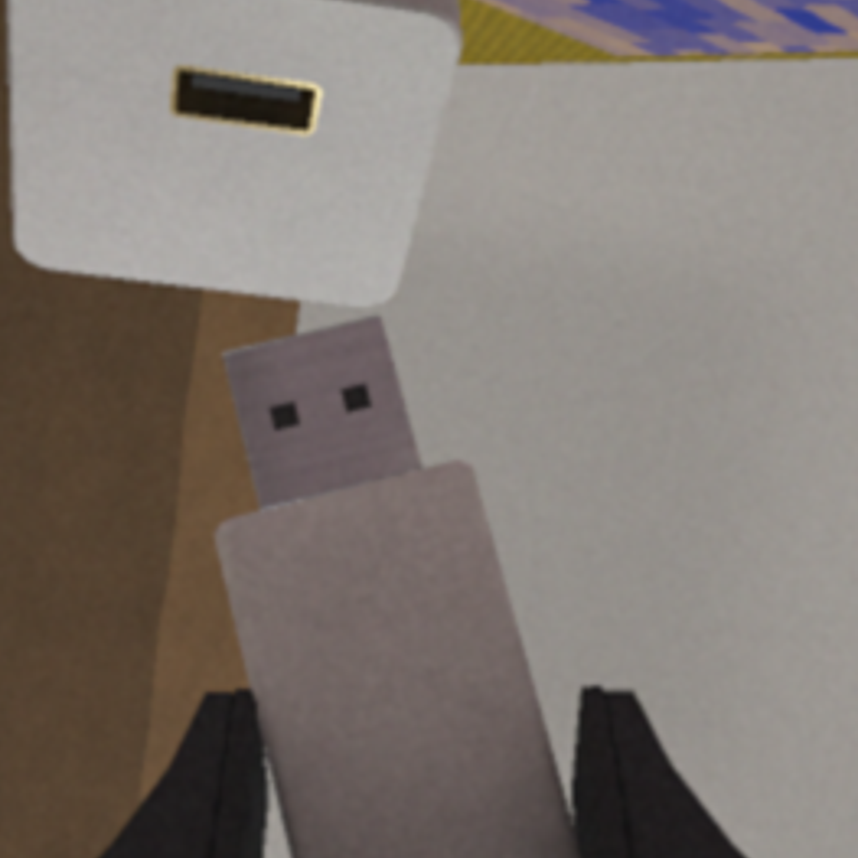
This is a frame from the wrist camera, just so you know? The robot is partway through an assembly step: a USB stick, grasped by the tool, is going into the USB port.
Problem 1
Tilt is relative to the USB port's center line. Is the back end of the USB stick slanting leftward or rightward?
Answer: It slants rightward.
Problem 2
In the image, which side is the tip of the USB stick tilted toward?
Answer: Left
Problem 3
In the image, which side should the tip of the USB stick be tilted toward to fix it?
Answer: Right
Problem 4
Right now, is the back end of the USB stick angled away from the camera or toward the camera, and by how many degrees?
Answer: Away from the camera, 28.3 degrees
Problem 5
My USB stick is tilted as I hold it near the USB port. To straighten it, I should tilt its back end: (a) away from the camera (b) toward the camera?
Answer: b
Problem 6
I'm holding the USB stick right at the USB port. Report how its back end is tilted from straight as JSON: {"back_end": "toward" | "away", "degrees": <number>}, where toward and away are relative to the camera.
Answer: {"back_end": "away", "degrees": 28.3}
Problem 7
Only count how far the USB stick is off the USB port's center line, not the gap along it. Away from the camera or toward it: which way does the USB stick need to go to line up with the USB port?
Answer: away
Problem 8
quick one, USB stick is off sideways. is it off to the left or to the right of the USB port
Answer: to the right
